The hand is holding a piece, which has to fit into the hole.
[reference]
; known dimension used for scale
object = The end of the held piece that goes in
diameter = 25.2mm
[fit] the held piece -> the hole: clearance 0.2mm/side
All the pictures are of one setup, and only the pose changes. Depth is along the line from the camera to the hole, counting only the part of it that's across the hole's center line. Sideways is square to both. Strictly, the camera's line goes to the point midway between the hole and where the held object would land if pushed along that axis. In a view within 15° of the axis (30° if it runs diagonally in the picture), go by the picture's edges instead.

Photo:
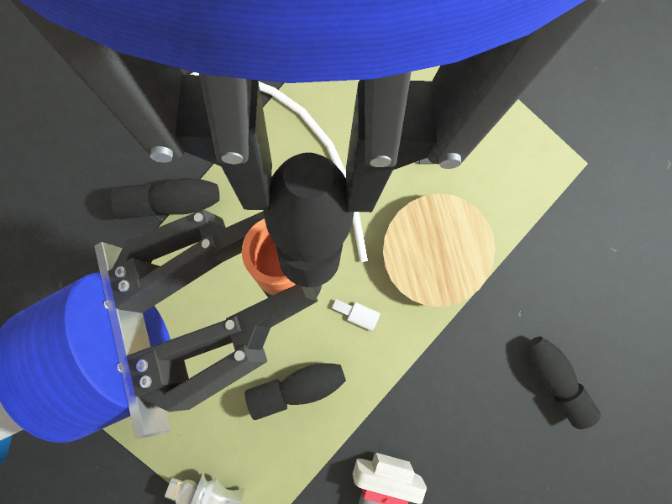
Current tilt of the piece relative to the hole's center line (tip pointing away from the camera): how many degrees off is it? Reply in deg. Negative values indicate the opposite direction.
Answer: 2
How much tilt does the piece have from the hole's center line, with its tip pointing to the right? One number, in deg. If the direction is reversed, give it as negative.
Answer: -4
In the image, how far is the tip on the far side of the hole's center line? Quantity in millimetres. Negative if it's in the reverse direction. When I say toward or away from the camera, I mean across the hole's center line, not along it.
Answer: -14
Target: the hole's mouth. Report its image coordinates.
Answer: (277, 249)
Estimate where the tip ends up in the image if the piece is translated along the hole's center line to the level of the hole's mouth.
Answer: (312, 267)
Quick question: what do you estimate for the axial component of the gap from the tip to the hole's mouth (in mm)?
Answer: 14

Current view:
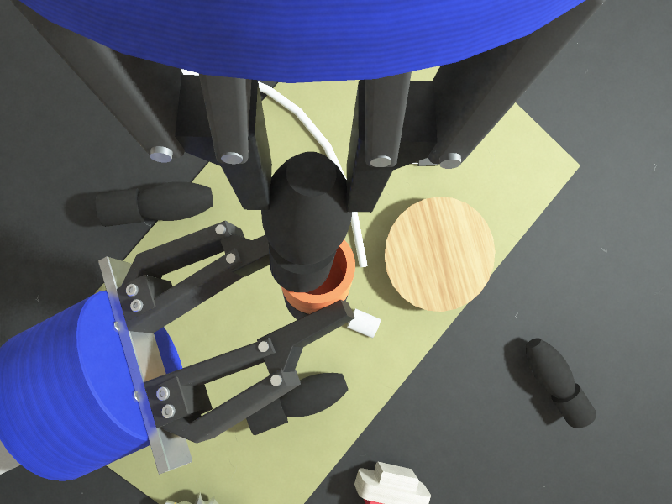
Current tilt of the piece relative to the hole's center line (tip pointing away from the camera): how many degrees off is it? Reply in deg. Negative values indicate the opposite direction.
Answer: -2
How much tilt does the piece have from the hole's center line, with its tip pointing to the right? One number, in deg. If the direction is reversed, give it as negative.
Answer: -3
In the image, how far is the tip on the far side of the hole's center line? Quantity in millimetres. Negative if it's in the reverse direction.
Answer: 0
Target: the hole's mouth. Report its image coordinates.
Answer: (316, 264)
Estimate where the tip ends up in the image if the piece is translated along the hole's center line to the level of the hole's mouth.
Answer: (300, 264)
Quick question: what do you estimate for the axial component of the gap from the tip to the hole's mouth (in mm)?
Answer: 1

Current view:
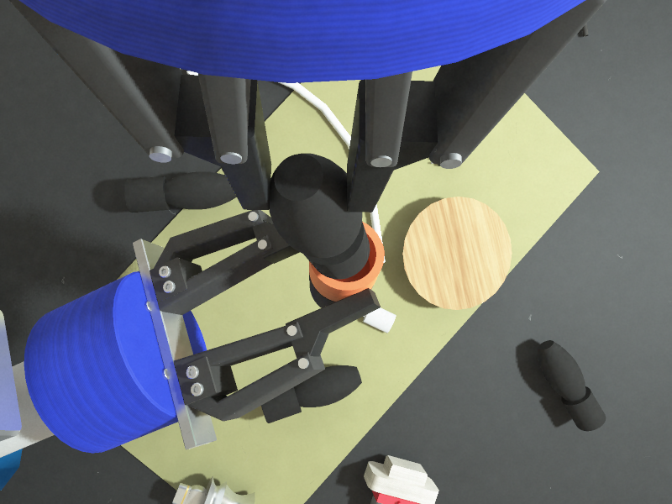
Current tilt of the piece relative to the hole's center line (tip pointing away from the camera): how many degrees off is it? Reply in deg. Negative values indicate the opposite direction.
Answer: 5
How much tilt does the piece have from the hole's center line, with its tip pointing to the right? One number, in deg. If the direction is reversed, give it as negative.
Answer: 10
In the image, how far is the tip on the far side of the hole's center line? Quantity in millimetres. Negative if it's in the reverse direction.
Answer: -1
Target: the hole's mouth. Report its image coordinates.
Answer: (346, 253)
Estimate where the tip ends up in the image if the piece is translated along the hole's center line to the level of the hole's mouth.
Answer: (339, 255)
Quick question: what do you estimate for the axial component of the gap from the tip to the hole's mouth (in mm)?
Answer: 7

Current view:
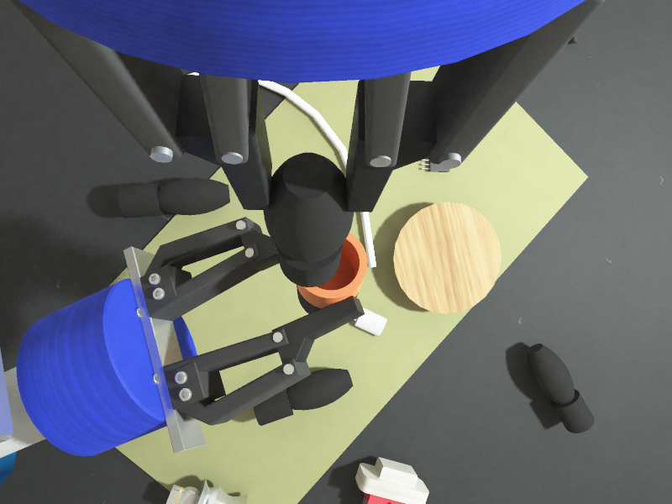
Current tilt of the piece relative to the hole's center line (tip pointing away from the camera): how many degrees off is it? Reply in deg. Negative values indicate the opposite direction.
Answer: 0
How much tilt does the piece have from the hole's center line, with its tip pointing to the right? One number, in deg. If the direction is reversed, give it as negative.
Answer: 0
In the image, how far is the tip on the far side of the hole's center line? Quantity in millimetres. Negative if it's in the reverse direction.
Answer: -3
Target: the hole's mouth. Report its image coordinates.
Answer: (330, 262)
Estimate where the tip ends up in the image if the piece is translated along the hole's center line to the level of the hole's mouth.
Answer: (309, 266)
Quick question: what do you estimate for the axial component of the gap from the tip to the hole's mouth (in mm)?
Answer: 13

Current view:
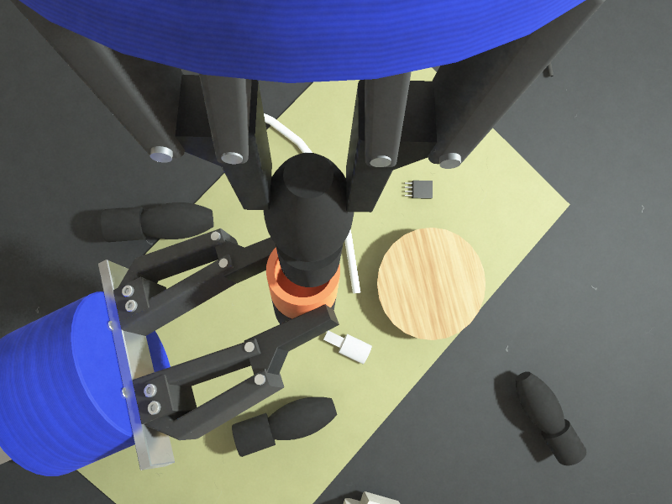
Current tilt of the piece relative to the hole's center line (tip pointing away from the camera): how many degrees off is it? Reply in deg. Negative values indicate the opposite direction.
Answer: 5
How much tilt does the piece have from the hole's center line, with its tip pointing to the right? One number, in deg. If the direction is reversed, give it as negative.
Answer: 0
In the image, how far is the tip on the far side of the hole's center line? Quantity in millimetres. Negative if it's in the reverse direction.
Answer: 0
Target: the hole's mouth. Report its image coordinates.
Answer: (303, 269)
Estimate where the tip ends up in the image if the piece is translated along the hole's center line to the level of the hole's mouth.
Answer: (309, 269)
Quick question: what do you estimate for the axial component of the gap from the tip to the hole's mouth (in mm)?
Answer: 13

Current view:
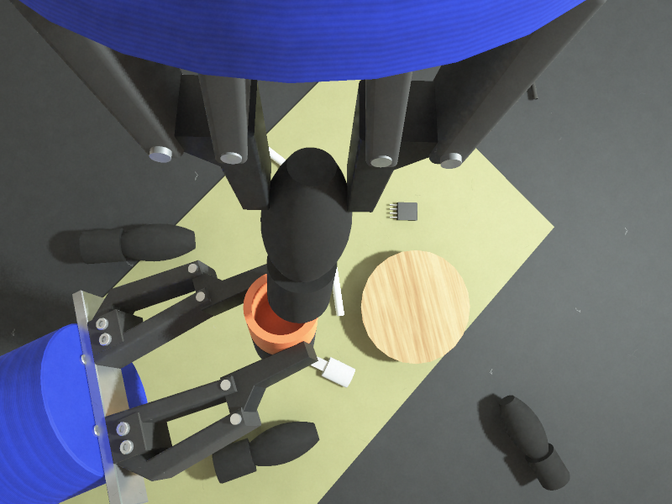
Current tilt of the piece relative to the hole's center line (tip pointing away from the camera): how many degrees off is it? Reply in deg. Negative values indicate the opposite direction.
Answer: -8
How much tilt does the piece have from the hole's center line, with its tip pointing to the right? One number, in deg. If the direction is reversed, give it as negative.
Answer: -3
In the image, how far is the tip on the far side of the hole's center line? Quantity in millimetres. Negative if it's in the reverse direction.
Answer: -1
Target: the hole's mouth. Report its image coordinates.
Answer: (281, 305)
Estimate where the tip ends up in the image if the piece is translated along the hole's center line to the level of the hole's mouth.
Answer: (298, 306)
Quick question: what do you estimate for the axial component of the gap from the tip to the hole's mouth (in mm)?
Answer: 16

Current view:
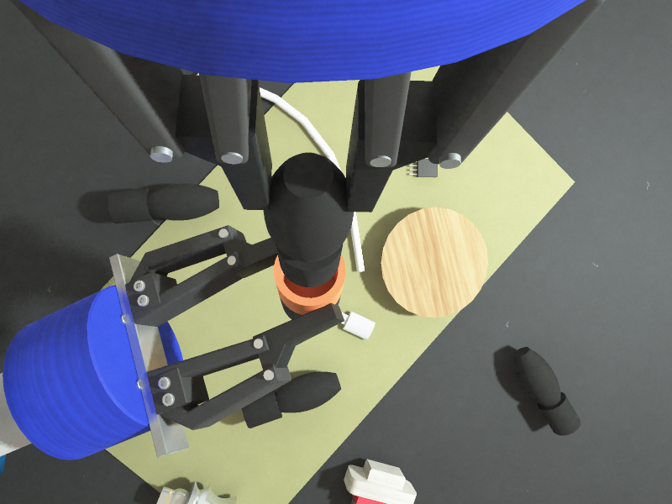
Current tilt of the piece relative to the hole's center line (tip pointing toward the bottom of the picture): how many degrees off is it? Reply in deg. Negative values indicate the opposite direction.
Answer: 0
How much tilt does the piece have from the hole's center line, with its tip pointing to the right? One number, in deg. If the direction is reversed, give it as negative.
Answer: 0
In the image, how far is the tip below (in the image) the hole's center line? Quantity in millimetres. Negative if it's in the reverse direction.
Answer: 0
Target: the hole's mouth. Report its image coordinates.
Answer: (309, 270)
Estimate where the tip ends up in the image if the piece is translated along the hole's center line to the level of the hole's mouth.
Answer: (309, 270)
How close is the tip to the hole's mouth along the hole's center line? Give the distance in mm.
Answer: Hard to tell from nearly end-on: about 13 to 37 mm. A look from the side would settle it.

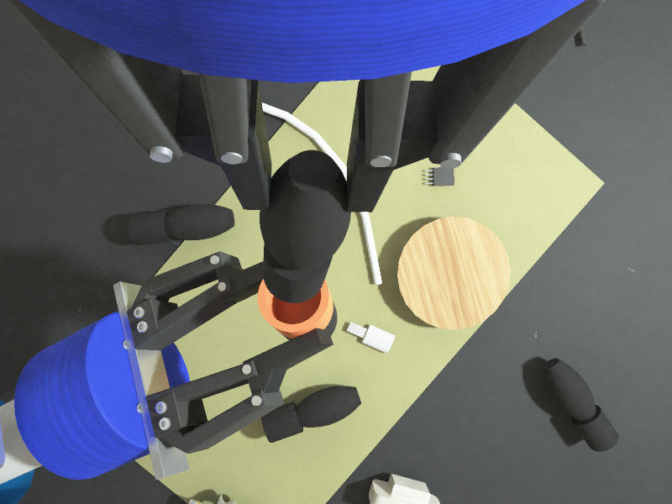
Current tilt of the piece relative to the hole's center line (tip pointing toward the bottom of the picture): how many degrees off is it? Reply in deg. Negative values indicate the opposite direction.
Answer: 6
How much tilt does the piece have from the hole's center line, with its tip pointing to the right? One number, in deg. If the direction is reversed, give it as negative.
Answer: -12
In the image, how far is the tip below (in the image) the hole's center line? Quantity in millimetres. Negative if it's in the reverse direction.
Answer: -4
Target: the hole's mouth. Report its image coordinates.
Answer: (293, 296)
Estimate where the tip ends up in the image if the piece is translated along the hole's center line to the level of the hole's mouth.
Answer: (301, 287)
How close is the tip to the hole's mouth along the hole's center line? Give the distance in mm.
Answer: Hard to tell from nearly end-on: about 18 to 42 mm. A look from the side would settle it.
